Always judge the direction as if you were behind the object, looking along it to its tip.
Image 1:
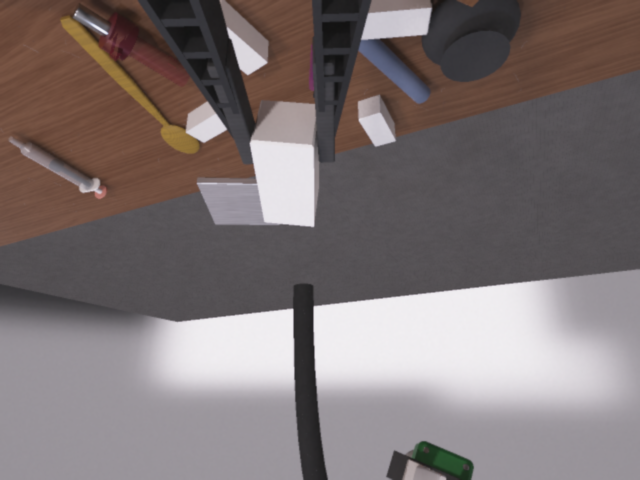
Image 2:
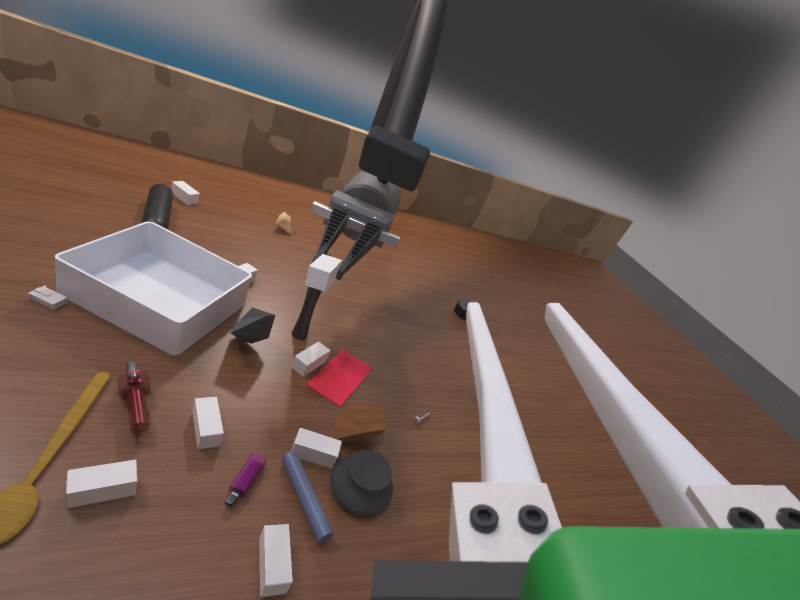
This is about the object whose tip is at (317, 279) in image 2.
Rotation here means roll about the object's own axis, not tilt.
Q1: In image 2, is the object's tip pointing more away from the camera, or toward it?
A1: toward
